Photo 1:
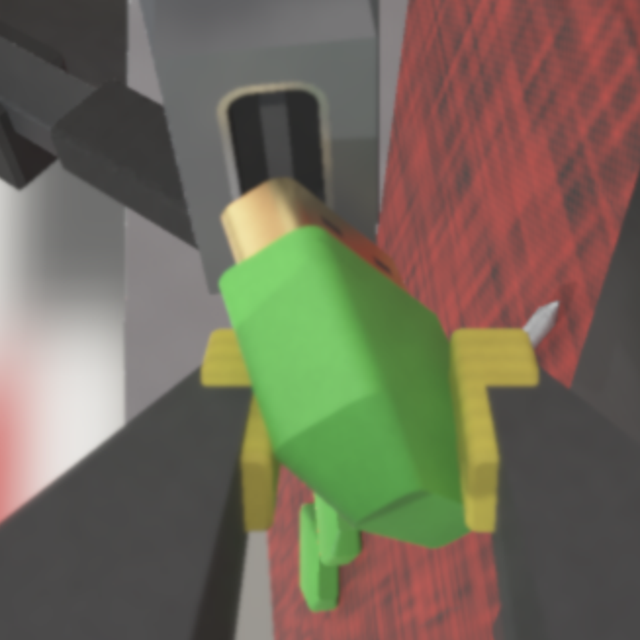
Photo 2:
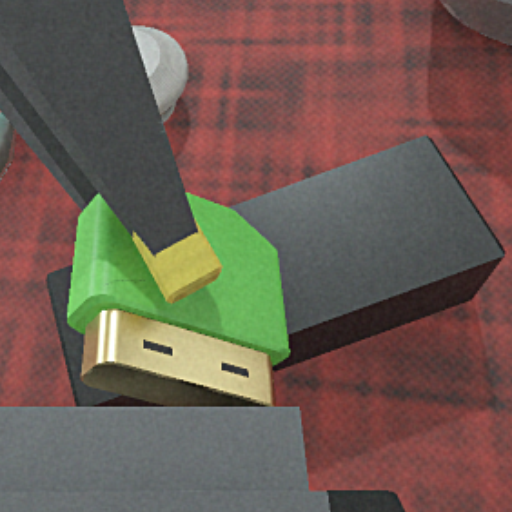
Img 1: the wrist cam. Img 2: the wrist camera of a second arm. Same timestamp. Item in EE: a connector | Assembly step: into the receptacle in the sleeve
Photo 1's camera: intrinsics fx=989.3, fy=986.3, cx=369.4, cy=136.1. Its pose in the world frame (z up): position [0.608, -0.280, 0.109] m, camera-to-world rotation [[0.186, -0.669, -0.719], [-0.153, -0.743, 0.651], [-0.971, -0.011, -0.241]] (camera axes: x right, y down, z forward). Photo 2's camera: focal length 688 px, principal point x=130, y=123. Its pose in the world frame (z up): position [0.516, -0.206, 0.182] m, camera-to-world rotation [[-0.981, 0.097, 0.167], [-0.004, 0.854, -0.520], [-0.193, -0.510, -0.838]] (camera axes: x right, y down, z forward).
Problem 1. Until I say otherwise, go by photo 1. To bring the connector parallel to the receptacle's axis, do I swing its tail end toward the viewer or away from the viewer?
toward
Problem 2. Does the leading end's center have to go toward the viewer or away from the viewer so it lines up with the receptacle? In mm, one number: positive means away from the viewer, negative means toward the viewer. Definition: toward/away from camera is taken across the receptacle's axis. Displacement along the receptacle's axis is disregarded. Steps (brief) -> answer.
Photo 1: leading end at x=314, y=240, receptacle at x=281, y=183
Photo 2: leading end at x=181, y=396, receptacle at x=130, y=418
Let g be the gap along the axis, d the offset away from photo 1's camera, and s the offset to the right in photo 1
s ≈ 2.6 mm
In photo 1 it looks 6.2 mm out along the axis: 0.78 g + 0.63 d - 0.01 s = 6.2
In photo 2 it looks 6.3 mm across the axis (right is positive): 1.0 d - 0.01 s = 6.3
Solving: g = 2.9 mm, d = 6.3 mm
Answer: -6.3
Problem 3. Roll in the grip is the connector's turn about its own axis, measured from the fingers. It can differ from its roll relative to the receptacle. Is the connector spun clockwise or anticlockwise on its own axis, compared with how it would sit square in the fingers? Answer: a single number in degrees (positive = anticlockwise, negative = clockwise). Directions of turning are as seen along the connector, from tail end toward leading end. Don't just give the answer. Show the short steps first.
Across its leading end, its midline runs from x=282, y=260 to x=346, y=220
Square in the fingers, that would run from x=277, y=252 to x=351, y=229
So it's rolled about 27° anticlockwise
Answer: 27
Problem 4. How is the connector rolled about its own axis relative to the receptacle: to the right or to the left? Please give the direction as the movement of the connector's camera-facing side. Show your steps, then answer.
Across its leading end, its midline runs from x=282, y=260 to x=346, y=220
Matched to the receptacle, that would run from x=277, y=252 to x=351, y=229
So it's rolled about 28° to the left
Answer: left
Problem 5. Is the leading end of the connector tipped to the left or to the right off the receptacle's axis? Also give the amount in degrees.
left, 13°
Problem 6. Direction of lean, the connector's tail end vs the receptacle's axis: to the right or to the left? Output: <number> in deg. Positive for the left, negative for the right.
-13
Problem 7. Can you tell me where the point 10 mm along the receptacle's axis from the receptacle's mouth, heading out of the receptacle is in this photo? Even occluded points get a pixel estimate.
x=289, y=267
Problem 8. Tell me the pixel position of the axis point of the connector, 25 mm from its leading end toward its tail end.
x=406, y=468
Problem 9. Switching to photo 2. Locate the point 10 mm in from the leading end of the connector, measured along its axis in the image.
x=180, y=322
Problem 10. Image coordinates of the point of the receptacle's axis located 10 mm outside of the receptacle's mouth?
x=130, y=333
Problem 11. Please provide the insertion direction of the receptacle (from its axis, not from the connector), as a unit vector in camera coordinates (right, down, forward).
[0.00, 0.86, -0.50]
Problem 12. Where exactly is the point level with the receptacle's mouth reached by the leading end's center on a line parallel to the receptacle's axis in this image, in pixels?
x=181, y=421
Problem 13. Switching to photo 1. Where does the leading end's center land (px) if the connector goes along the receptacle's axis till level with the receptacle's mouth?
x=311, y=218
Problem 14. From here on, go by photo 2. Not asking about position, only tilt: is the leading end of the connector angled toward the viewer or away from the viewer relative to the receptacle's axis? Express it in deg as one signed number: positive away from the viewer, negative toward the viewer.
-13
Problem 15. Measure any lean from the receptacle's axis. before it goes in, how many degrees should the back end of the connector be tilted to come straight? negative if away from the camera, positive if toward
+13°
